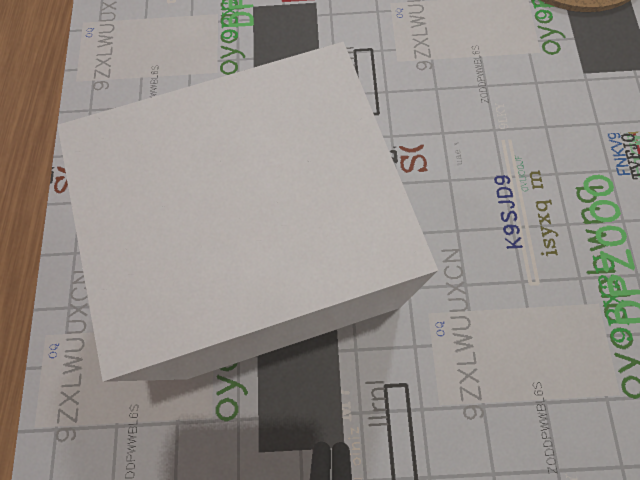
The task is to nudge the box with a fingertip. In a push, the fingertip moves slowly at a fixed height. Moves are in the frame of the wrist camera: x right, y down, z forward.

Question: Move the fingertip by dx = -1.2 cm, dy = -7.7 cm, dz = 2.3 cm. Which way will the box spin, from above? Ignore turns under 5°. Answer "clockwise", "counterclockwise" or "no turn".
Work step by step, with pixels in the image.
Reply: The push goes from [330, 474] to [296, 238].
In the image, it goes mostly up.
The center of mass is at [255, 230]. Projected to the push's height, it's at [244, 208].
The push's line passes right of the center of mass.
Pushing up, right of the center of mass, turns it counterclockwise.
Answer: counterclockwise
